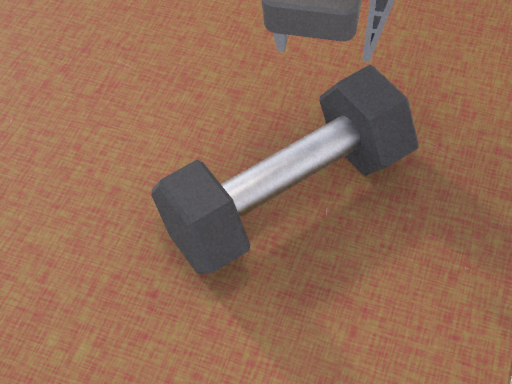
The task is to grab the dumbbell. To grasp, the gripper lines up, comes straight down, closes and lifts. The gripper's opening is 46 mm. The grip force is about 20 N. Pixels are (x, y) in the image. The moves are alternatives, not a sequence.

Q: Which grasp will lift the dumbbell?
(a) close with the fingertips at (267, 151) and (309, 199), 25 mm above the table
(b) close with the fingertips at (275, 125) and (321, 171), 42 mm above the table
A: (a)

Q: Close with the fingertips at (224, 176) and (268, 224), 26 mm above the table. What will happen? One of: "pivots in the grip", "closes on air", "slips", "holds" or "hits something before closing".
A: pivots in the grip

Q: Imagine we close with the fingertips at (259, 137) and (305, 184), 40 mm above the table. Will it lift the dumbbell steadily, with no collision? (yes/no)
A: no
